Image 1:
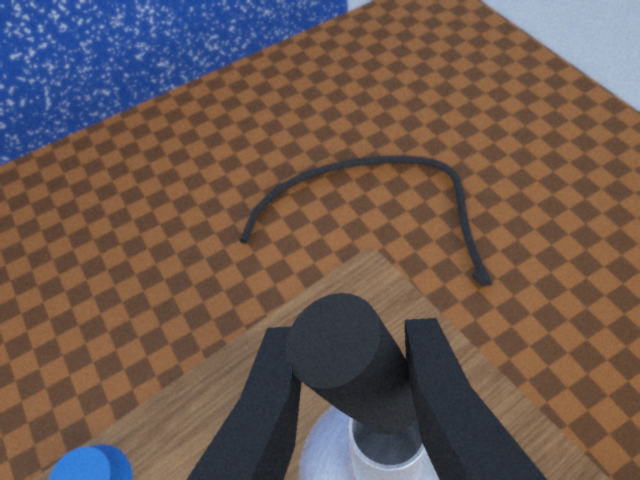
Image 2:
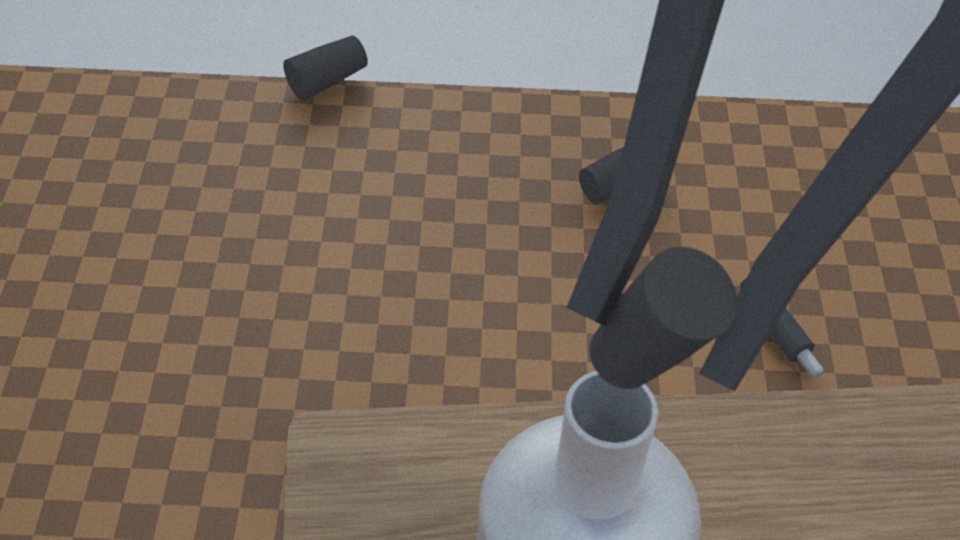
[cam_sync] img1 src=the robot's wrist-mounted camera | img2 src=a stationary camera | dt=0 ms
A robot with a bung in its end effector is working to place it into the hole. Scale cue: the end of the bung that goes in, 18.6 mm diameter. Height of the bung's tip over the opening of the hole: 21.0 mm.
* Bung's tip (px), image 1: (389, 400)
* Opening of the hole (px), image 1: (388, 427)
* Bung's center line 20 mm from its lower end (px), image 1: (358, 367)
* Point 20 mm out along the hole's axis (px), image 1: (389, 401)
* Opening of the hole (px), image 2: (611, 407)
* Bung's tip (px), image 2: (622, 355)
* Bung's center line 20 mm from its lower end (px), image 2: (660, 320)
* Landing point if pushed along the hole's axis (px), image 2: (611, 406)
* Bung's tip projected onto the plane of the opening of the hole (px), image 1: (388, 427)
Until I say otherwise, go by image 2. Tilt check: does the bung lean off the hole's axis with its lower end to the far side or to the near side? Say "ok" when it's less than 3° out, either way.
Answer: Far side
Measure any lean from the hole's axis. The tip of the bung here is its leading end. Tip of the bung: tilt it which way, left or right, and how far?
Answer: 18° to the right
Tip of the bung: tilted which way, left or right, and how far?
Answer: 18° to the left
